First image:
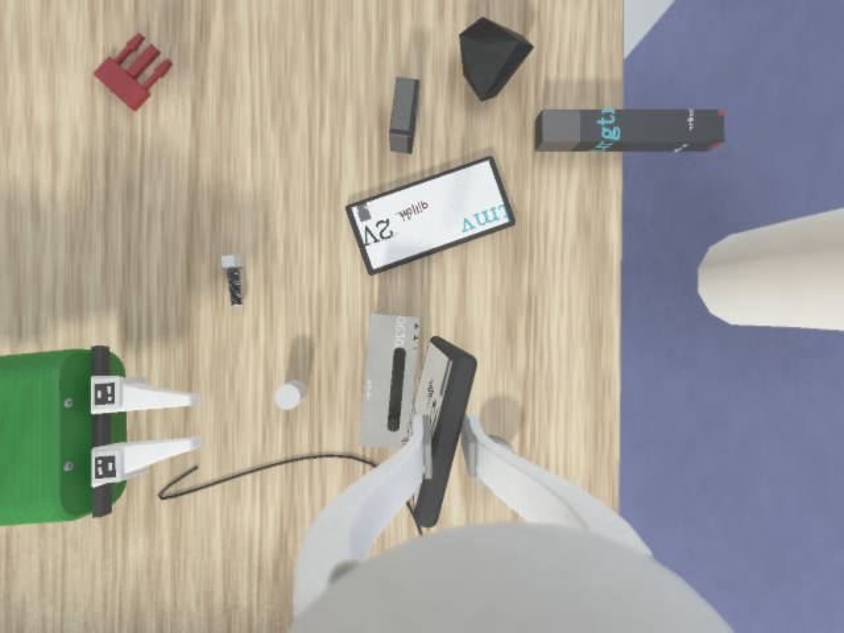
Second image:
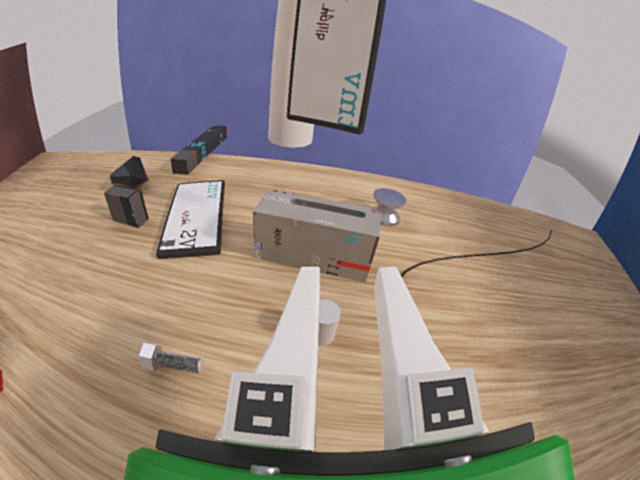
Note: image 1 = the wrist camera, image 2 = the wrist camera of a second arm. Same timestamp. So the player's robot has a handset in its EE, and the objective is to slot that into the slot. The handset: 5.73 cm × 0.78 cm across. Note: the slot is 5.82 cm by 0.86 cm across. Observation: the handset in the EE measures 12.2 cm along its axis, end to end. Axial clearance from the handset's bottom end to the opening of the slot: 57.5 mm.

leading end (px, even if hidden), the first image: [425, 384]
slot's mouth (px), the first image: [396, 389]
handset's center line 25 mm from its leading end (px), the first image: [427, 392]
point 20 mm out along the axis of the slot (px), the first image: [396, 394]
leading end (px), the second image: [323, 125]
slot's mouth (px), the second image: [327, 207]
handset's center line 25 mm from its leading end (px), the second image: [328, 91]
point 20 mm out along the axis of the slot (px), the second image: [331, 184]
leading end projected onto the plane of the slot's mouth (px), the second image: [315, 194]
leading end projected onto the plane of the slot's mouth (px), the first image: [421, 373]

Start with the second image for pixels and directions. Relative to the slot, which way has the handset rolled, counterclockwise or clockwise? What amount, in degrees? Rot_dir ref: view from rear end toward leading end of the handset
9° clockwise

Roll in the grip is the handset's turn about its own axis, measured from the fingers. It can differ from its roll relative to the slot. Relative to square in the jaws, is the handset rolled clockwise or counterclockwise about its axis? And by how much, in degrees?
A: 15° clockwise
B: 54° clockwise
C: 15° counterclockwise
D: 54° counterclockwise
A

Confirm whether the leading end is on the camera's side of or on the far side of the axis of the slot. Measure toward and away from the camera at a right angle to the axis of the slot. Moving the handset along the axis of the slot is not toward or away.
far side

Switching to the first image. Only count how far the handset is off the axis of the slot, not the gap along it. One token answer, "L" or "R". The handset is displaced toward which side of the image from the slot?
R

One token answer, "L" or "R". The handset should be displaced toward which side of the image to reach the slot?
L

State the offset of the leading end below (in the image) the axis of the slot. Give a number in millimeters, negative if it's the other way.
-11.2

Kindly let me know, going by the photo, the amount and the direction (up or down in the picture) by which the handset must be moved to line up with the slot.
Down, 11.2 mm
